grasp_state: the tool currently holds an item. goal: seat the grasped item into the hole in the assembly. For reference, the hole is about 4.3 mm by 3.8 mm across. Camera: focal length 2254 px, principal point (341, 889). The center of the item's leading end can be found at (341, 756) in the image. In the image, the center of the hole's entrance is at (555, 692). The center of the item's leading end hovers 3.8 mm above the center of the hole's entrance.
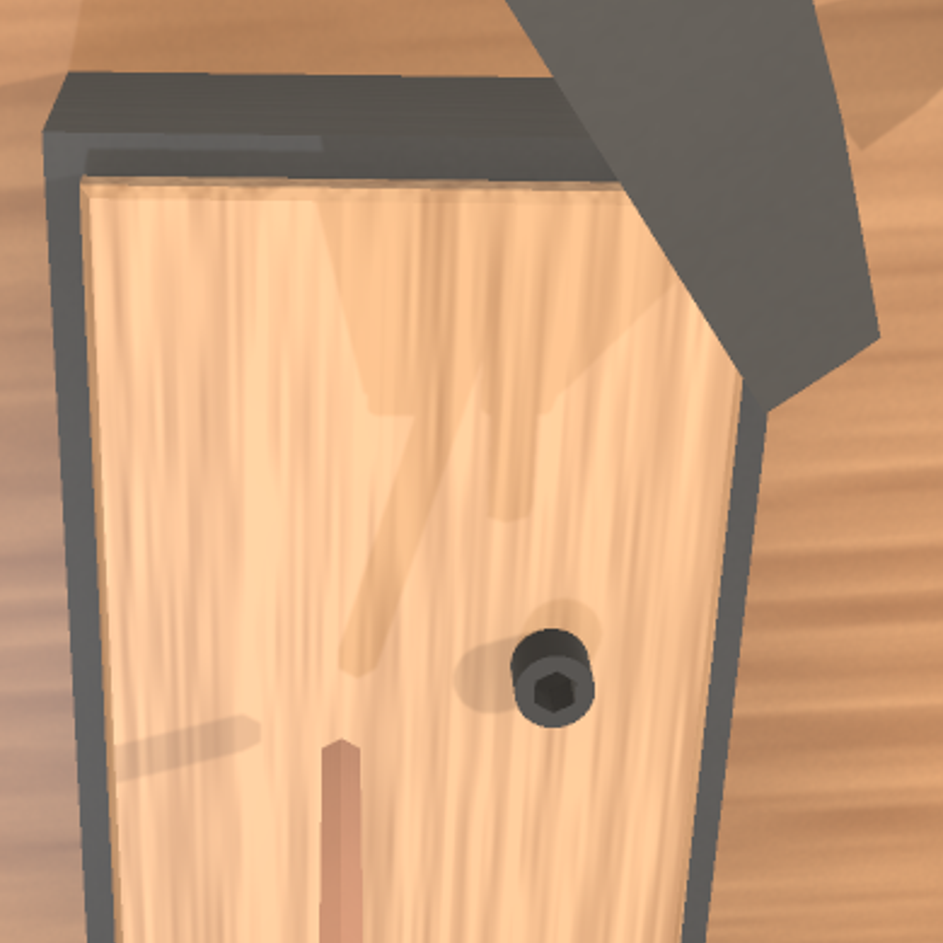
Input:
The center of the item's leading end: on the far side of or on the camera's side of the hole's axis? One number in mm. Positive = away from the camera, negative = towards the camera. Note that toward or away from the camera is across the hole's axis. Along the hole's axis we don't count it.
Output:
2.3
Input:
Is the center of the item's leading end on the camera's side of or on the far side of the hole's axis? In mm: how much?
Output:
2.3 mm to the far side
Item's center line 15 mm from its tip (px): (341, 840)
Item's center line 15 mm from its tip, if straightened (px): (342, 840)
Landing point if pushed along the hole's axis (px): (340, 736)
